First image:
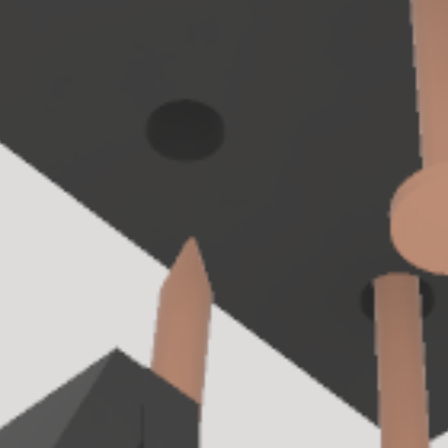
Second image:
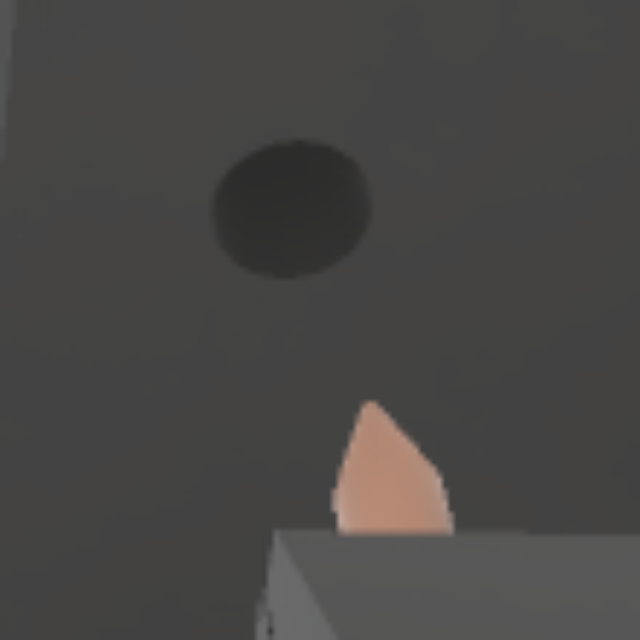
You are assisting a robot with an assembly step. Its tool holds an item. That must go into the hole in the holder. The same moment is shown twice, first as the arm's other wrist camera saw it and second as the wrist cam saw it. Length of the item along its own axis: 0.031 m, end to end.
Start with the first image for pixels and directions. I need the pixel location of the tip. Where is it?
(191, 240)
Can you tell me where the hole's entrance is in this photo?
(185, 131)
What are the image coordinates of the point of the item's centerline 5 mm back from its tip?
(184, 308)
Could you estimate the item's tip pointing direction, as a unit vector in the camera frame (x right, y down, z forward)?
[0.05, -0.69, 0.73]
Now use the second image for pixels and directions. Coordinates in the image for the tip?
(369, 408)
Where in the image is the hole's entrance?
(291, 210)
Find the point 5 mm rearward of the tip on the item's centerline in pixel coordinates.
(393, 518)
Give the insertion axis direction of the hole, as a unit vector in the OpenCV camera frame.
[-0.02, -0.59, 0.80]
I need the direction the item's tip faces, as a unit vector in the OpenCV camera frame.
[0.00, -0.56, 0.83]
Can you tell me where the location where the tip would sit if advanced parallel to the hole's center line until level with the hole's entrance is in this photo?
(321, 210)
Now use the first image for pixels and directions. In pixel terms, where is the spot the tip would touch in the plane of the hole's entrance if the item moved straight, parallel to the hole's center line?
(196, 123)
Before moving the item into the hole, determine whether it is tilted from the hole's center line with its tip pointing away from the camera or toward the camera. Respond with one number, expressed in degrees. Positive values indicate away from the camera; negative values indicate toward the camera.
0
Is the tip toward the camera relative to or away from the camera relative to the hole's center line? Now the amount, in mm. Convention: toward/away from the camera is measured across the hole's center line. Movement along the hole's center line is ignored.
Toward, 0.6 mm
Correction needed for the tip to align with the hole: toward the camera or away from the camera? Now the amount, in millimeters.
Away, 0.6 mm
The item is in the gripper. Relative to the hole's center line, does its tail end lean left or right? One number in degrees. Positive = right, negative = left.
-3
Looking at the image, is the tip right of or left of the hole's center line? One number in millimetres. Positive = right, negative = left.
0.6
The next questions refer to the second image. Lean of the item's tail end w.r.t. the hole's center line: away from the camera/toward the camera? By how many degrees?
Toward, 3 deg
